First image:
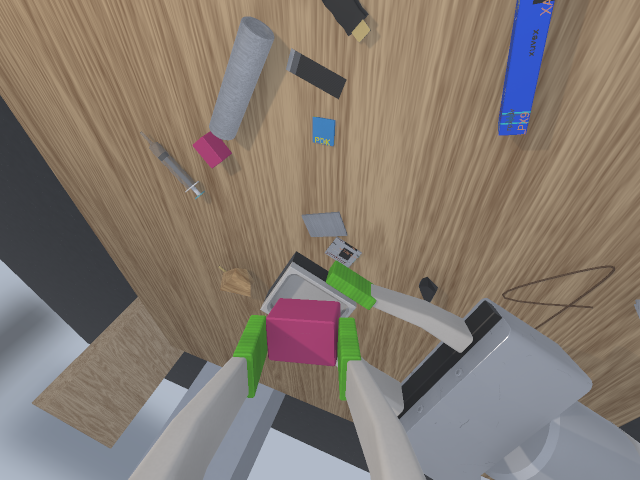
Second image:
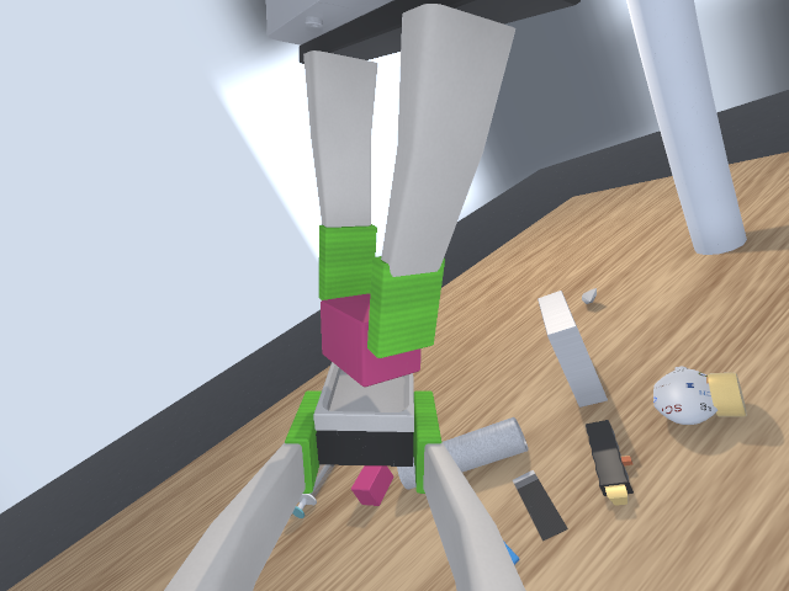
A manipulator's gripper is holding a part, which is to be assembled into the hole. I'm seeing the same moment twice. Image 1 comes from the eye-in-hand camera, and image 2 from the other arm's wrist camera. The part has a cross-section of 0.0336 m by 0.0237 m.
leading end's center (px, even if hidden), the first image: (309, 319)
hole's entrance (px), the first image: (307, 308)
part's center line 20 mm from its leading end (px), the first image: (300, 340)
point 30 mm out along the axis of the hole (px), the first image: (301, 344)
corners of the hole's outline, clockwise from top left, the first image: (292, 274), (348, 308), (321, 340), (267, 309)
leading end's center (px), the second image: (369, 362)
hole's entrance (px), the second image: (369, 377)
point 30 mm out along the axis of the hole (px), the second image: (367, 305)
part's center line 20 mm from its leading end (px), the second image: (368, 310)
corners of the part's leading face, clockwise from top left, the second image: (323, 354), (372, 343), (419, 371), (364, 387)
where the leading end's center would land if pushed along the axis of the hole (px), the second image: (369, 381)
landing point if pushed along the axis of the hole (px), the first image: (311, 310)

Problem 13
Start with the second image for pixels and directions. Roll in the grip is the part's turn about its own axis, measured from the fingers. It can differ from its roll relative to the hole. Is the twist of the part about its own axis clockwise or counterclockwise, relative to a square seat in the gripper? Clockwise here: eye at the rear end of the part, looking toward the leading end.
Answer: counterclockwise

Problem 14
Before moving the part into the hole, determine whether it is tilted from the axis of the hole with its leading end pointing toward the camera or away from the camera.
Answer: toward

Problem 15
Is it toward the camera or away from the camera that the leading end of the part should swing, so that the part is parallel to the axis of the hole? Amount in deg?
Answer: away, 8 degrees

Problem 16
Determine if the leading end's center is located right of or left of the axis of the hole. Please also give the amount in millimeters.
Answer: left, 0.1 mm

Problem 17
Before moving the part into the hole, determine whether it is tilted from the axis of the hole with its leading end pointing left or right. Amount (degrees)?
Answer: left, 1 degree

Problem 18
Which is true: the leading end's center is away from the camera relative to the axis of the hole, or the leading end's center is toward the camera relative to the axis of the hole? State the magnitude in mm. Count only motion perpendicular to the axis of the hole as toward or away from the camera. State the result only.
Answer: toward, 2.3 mm

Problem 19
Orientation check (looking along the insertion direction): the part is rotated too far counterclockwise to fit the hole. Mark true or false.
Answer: True

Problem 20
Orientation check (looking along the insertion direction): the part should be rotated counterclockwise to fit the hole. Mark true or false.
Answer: False

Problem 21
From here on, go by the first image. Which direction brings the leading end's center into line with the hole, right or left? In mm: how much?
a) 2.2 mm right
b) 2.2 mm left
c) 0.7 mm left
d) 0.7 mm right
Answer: b

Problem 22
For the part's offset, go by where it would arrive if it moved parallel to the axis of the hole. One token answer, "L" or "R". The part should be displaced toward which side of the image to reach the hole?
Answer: L

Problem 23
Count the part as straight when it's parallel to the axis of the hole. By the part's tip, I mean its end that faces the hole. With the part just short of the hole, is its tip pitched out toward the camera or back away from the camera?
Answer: Back away from the camera
